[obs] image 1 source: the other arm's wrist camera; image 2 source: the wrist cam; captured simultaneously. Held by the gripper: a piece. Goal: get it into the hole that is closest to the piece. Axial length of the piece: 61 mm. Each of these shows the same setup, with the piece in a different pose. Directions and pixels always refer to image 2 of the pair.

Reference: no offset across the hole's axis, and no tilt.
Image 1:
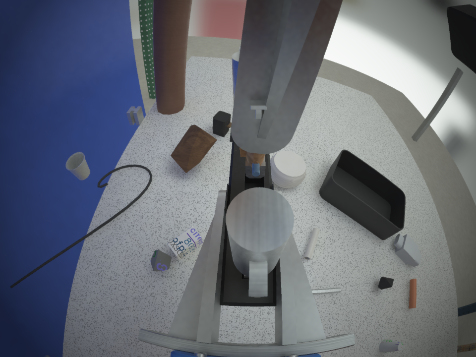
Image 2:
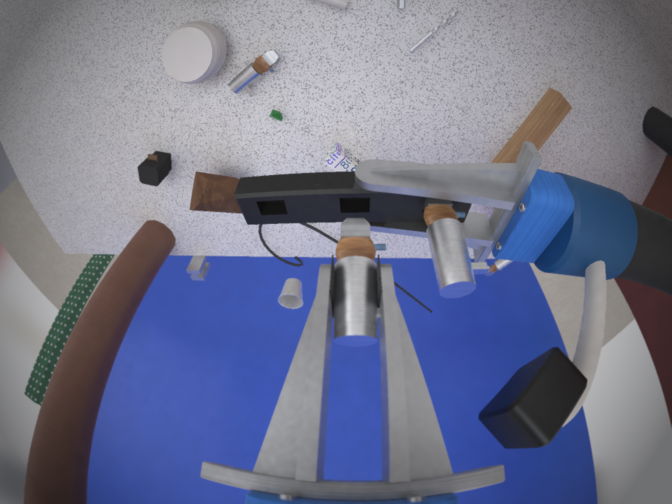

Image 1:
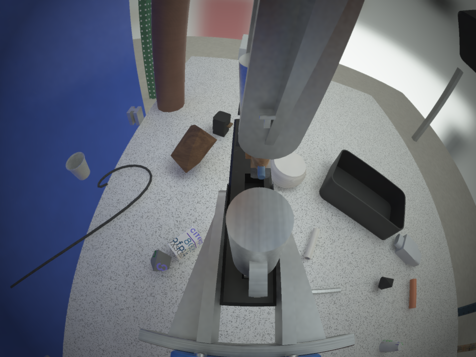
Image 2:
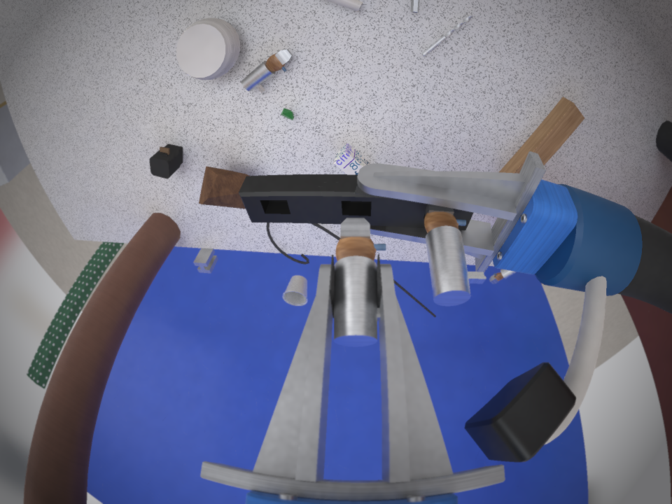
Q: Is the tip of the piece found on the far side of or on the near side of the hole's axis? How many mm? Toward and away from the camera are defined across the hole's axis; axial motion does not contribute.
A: near side, 2.4 mm
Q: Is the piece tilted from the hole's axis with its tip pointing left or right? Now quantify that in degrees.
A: left, 3.6 deg
